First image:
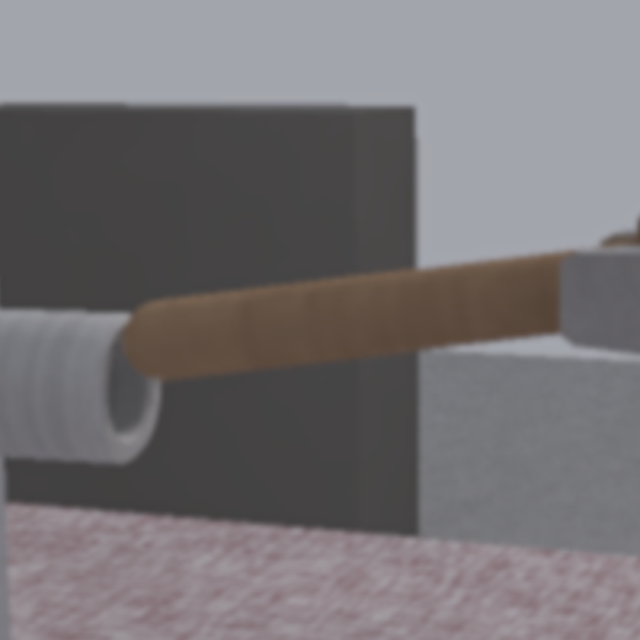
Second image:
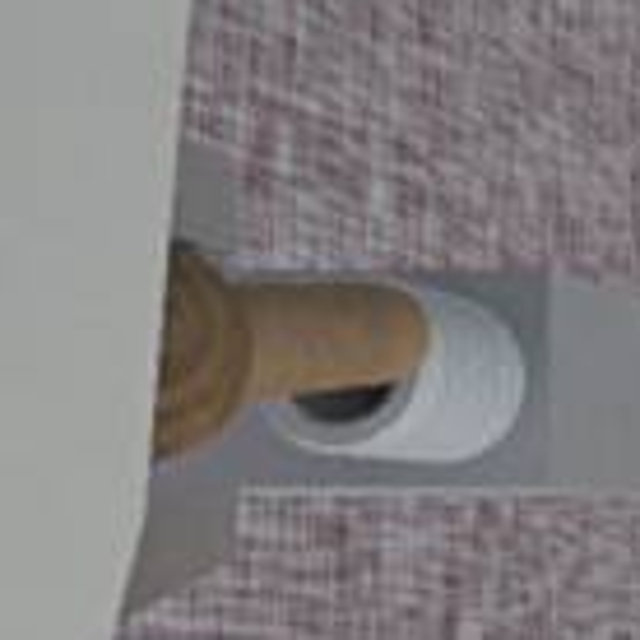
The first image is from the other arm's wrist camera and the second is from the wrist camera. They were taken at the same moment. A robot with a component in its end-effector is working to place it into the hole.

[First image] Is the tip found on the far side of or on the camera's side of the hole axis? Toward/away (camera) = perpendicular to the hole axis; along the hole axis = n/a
camera's side

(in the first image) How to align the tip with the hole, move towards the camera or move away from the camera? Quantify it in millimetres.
away, 2.0 mm

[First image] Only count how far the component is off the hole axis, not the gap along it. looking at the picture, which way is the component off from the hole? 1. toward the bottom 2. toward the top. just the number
2

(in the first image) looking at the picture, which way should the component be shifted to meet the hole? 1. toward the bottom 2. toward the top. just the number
1

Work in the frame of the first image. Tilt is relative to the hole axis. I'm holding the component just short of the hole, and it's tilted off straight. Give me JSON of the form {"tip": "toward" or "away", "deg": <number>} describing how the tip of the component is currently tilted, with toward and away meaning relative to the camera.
{"tip": "toward", "deg": 4.3}

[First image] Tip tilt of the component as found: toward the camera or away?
As found, the tip is tilted 4.3° toward the camera.
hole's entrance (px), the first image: (131,389)
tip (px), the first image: (125,344)
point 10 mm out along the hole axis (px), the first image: (280,396)
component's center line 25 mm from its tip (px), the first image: (521,297)
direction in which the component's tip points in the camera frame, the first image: [-0.98, 0.11, 0.19]
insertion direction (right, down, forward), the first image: [-0.96, -0.04, 0.26]
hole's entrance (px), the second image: (335,361)
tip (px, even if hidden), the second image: (392,332)
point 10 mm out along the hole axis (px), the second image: (236,345)
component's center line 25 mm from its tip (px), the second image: (210,343)
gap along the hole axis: 0.4 mm
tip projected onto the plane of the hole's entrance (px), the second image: (395,333)
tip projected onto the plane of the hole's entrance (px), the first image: (119,344)

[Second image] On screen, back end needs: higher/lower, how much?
Higher, 4.4°

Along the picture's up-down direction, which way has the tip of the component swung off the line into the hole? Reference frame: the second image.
Upward
